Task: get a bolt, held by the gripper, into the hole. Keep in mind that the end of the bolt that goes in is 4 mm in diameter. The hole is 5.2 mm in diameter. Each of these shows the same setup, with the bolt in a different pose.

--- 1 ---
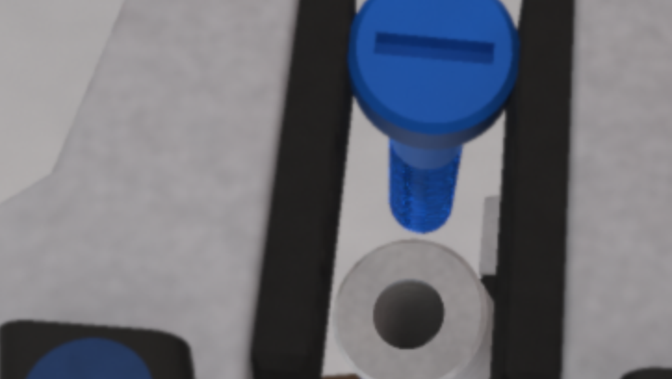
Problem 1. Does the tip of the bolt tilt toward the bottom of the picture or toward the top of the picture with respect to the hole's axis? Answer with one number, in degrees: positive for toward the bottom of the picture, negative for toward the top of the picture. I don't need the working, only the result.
-2.7
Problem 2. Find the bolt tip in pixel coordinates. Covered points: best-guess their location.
[421, 203]

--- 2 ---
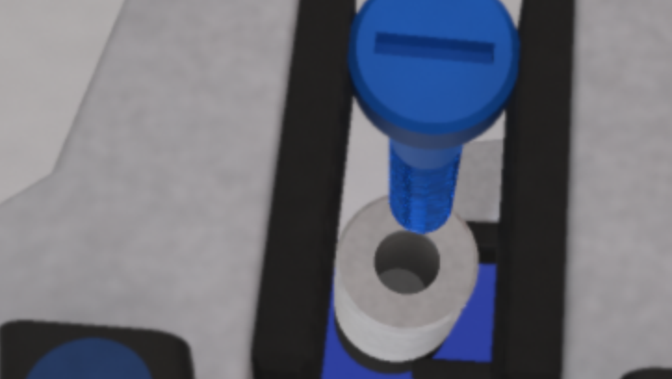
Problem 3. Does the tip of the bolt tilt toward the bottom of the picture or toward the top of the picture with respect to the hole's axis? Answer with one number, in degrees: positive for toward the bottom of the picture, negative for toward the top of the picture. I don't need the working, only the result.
1.1
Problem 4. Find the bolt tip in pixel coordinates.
[421, 203]

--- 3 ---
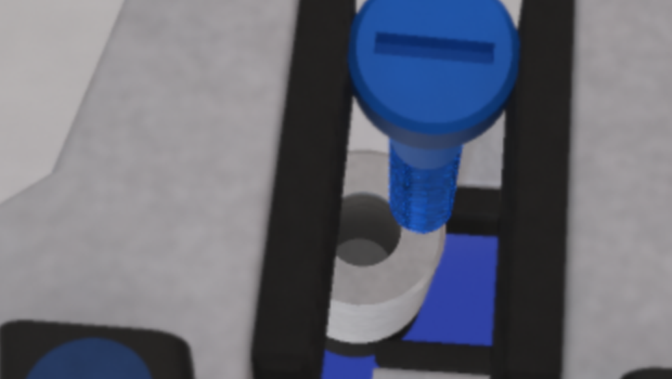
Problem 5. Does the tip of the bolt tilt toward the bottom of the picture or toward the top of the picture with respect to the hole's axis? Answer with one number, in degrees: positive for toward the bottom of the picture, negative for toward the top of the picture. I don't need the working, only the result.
1.8
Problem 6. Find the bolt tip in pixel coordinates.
[421, 203]
